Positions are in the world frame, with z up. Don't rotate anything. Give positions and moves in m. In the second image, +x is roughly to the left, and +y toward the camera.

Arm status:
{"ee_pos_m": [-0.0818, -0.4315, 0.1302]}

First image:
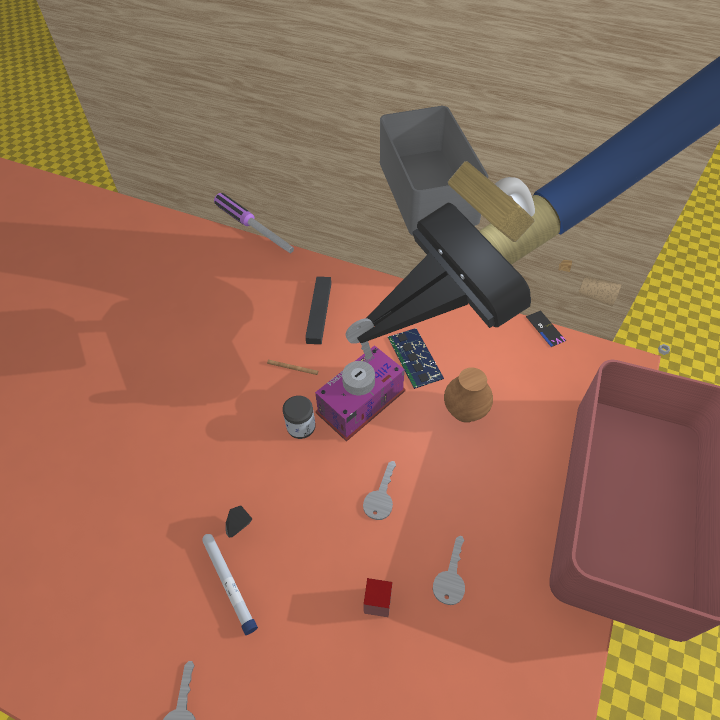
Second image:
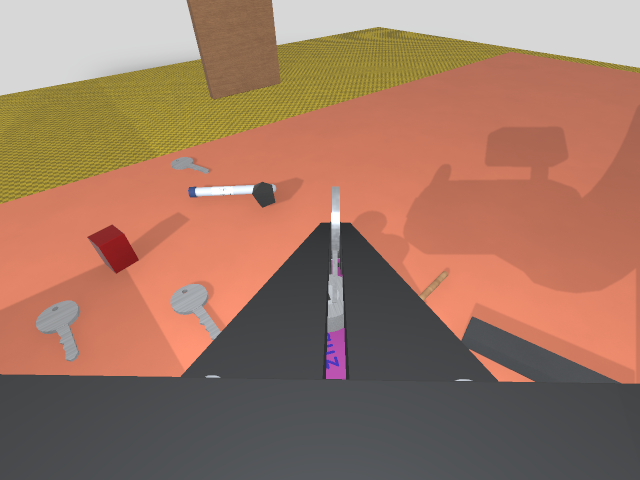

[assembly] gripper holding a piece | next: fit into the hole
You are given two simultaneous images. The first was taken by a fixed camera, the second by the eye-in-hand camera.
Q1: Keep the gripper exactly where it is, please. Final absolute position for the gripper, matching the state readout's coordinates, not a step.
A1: [-0.0818, -0.4315, 0.1302]
